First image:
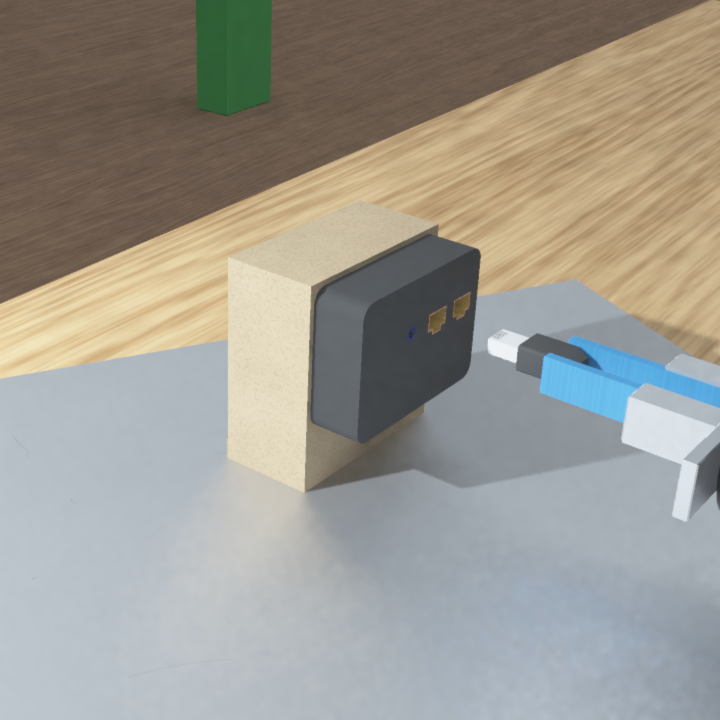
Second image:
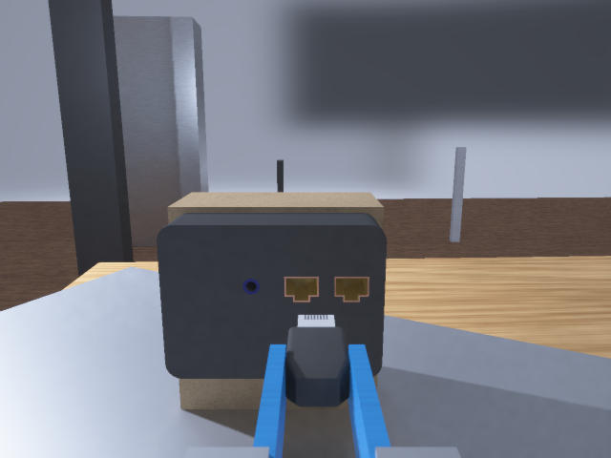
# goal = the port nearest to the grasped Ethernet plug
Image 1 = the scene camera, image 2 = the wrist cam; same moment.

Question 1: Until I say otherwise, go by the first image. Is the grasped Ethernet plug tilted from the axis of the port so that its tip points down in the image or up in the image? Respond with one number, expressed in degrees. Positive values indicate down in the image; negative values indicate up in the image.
0

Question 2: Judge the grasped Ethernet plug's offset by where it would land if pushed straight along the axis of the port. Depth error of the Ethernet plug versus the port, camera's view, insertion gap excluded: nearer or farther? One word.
farther

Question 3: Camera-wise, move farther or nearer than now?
Nearer
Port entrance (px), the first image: (437, 318)
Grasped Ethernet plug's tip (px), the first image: (494, 340)
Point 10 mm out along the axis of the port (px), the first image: (457, 325)
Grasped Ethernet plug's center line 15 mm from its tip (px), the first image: (526, 351)
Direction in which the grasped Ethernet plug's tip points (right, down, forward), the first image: [-0.80, -0.30, 0.52]
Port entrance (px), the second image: (301, 286)
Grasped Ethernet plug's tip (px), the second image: (315, 323)
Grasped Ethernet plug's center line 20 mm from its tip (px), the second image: (316, 352)
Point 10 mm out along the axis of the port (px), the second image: (301, 296)
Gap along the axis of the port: 26 mm
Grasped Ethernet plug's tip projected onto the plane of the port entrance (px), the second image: (314, 295)
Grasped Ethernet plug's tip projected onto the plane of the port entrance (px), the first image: (443, 322)
